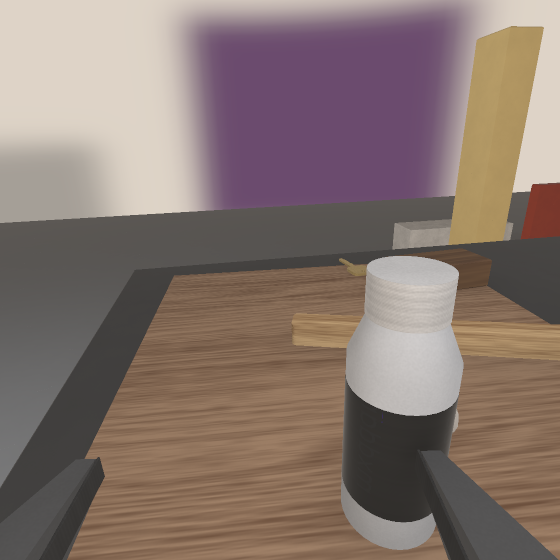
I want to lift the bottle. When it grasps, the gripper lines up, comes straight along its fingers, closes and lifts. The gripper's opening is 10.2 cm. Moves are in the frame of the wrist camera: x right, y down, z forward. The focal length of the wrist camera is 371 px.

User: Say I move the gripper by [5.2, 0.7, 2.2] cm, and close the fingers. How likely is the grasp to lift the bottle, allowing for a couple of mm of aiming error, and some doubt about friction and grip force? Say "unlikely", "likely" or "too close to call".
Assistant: likely

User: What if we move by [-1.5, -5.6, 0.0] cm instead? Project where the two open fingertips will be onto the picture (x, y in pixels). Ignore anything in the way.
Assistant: [57, 296] and [369, 287]

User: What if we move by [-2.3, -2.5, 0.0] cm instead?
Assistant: [32, 391] and [344, 383]

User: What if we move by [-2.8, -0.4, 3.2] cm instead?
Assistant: [73, 417] and [319, 411]

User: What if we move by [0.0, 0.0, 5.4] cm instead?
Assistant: [156, 409] and [373, 403]
